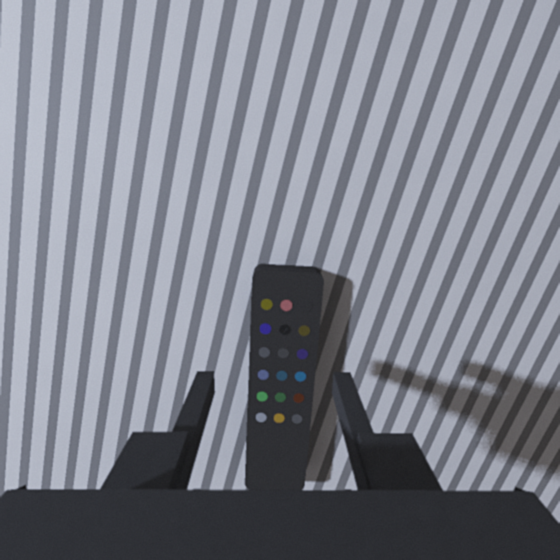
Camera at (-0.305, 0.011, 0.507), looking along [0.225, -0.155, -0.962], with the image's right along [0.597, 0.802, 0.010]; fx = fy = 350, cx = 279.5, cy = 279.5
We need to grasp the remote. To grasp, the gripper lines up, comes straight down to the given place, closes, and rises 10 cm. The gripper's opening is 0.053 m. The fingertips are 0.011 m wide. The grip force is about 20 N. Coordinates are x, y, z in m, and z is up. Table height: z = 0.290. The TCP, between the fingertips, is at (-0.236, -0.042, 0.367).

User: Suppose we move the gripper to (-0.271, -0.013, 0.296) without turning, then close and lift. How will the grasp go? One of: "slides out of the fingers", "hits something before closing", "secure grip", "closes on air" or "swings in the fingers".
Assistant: closes on air

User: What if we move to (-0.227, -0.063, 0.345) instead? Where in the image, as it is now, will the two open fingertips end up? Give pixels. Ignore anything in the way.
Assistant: (203, 391) and (303, 392)
